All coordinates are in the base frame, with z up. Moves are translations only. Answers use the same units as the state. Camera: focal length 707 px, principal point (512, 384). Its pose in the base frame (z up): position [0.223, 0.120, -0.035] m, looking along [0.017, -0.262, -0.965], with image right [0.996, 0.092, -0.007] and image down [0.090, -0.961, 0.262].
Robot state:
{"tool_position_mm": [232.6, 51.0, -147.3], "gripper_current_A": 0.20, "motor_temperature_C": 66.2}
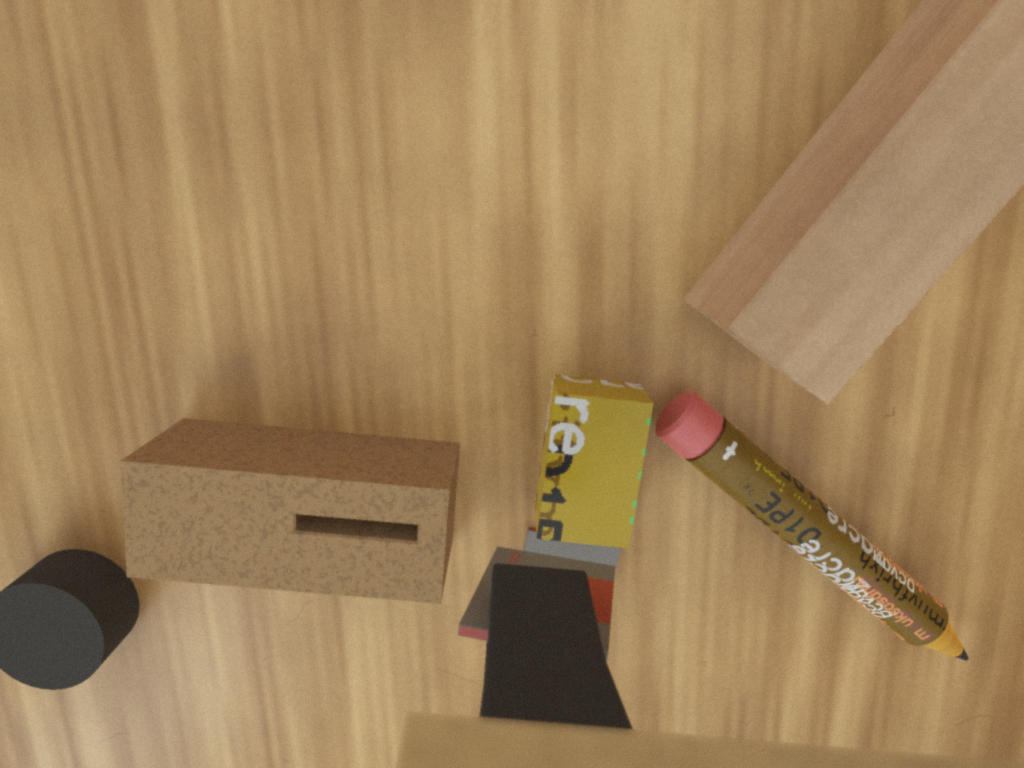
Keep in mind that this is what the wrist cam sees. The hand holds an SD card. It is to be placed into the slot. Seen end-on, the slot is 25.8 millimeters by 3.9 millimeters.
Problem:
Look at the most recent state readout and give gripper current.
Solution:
0.20 A
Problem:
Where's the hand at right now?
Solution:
[232.6, 51.0, -147.3]
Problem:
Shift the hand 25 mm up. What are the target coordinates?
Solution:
[232.6, 51.0, -122.3]
